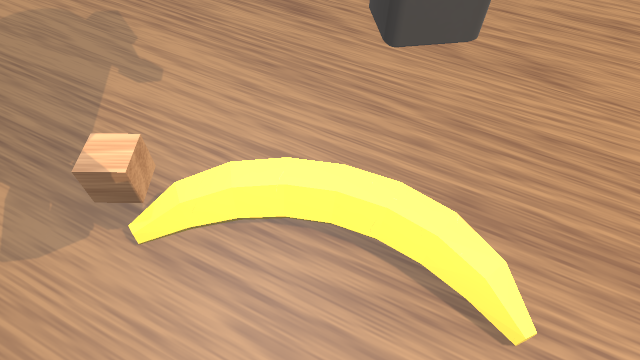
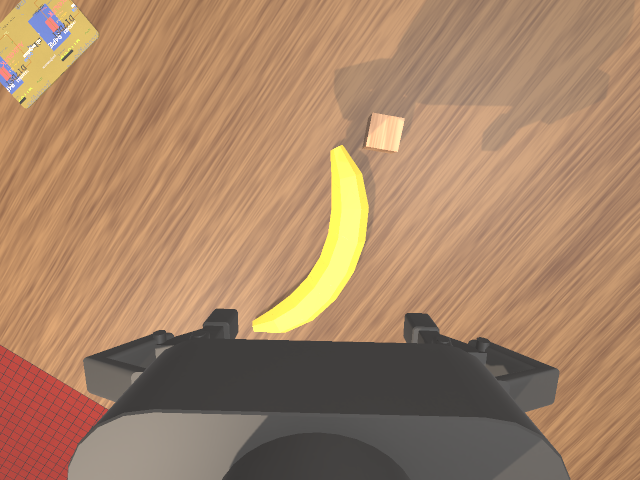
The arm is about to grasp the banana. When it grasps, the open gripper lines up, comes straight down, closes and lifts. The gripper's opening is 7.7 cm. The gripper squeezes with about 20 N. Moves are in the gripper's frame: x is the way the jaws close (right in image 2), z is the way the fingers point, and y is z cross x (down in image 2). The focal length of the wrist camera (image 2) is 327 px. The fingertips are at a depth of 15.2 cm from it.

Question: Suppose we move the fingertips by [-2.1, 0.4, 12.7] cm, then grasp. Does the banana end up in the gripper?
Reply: No.

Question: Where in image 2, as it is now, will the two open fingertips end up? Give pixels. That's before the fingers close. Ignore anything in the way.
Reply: [251, 259] and [342, 261]
